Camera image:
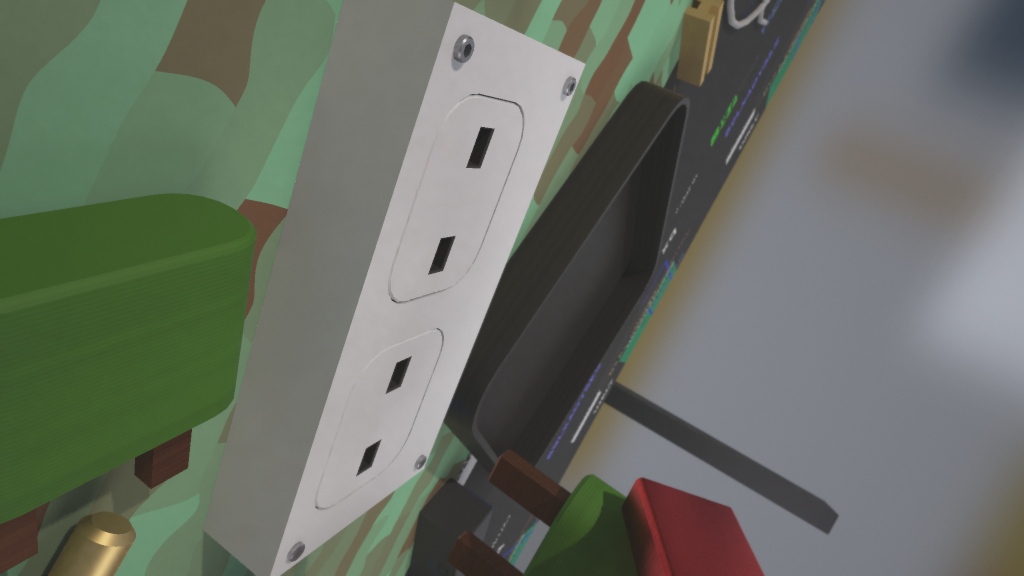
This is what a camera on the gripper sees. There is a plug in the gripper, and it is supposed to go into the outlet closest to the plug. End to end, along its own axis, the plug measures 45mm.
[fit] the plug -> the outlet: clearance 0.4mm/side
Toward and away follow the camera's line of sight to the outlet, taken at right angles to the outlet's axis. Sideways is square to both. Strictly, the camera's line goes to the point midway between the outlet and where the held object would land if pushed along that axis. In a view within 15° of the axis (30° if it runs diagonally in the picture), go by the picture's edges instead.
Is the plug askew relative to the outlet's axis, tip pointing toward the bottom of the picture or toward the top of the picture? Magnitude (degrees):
Up, 2.5 deg
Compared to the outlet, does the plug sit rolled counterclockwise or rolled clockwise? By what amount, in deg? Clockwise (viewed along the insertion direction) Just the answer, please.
Clockwise, 1.1 deg
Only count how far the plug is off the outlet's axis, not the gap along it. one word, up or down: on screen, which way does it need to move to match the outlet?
up
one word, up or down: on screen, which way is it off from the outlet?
down
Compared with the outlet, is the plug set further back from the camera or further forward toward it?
Further back
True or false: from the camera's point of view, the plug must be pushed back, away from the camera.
False
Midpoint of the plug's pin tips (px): x=476, y=505
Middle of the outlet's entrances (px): x=383, y=417
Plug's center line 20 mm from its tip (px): x=557, y=567
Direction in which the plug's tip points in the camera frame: [-0.81, -0.50, 0.32]
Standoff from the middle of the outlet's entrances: 27 mm
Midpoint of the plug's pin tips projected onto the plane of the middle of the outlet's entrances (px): x=377, y=435
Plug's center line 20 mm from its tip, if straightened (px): x=559, y=563
